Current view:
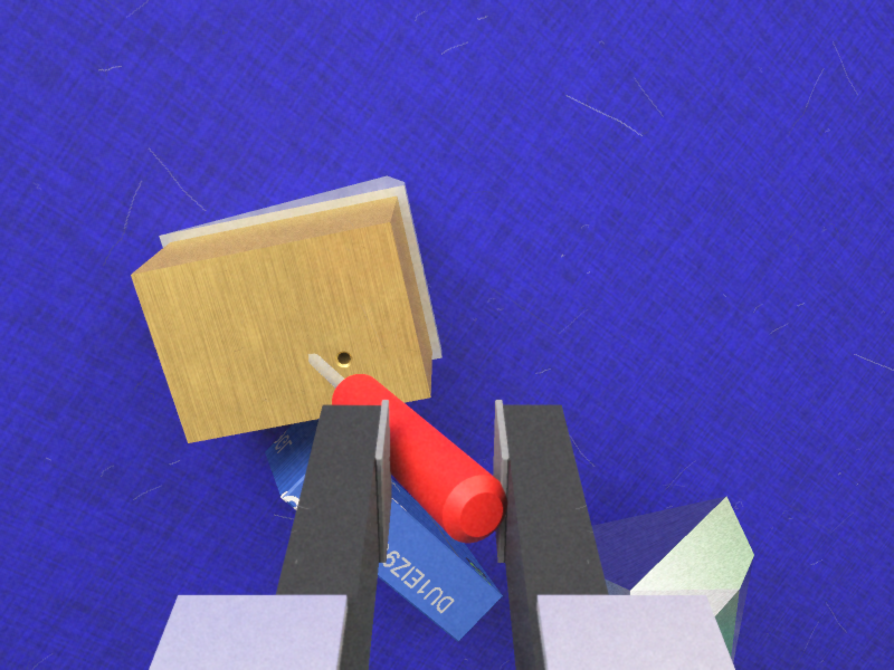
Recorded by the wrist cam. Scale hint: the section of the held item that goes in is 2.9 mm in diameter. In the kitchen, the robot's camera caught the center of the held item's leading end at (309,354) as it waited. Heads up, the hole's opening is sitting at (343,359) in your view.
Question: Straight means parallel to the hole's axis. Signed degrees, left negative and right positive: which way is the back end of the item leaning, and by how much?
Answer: +22°

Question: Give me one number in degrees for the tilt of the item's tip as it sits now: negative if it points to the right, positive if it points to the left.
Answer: +22°

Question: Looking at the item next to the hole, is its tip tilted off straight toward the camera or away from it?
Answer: Its tip is tilted off away from the camera.

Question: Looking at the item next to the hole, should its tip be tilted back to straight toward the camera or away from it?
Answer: Its tip should be tilted back toward the camera.
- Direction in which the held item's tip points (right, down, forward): [-0.42, -0.24, 0.87]
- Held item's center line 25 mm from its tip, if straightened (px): (292,396)
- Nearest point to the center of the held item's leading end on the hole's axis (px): (342,362)
